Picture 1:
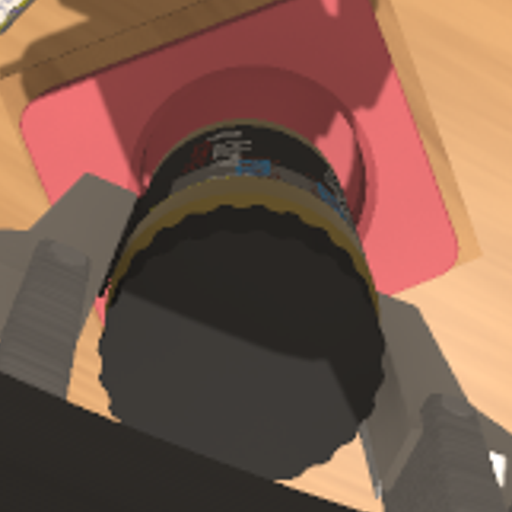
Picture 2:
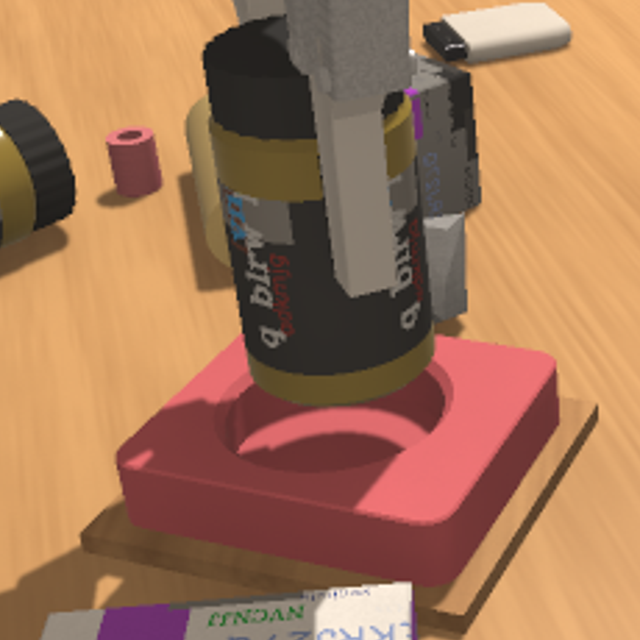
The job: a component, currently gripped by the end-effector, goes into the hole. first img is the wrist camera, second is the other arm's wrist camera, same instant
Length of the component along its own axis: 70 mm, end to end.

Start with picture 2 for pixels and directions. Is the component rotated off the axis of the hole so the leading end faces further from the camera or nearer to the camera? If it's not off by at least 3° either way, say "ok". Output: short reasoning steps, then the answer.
Leading end at [343, 361]
50 mm back along its center line: [314, 140]
If it were straight, that would be at [313, 141]
The difference has a component of 0.4 px further from the camera
At about 2.02 px/mm, that's 0.4 / 2.02 = 0.2 mm
Its tail end leans asin(0.2 / 50) = 0° that way
So: ok
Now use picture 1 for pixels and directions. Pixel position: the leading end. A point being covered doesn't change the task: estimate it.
[244, 214]
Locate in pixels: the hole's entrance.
[252, 189]
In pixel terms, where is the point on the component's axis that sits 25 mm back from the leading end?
[243, 255]
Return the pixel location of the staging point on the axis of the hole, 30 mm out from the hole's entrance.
[252, 232]
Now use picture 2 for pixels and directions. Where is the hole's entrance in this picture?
[334, 402]
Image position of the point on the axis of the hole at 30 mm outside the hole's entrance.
[316, 277]
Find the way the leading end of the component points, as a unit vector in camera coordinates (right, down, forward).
[0.03, 0.88, 0.48]
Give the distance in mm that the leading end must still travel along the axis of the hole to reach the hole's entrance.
9.3 mm
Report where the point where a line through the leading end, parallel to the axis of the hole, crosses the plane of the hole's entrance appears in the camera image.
[349, 399]
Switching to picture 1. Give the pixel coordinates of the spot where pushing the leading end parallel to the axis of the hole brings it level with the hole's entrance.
[244, 202]
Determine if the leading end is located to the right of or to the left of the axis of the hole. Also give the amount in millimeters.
1.5 mm left
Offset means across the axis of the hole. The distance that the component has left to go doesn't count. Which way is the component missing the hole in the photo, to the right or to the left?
It's missing it to the left.
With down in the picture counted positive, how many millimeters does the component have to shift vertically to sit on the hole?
-2.6 mm
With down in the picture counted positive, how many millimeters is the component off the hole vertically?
2.6 mm
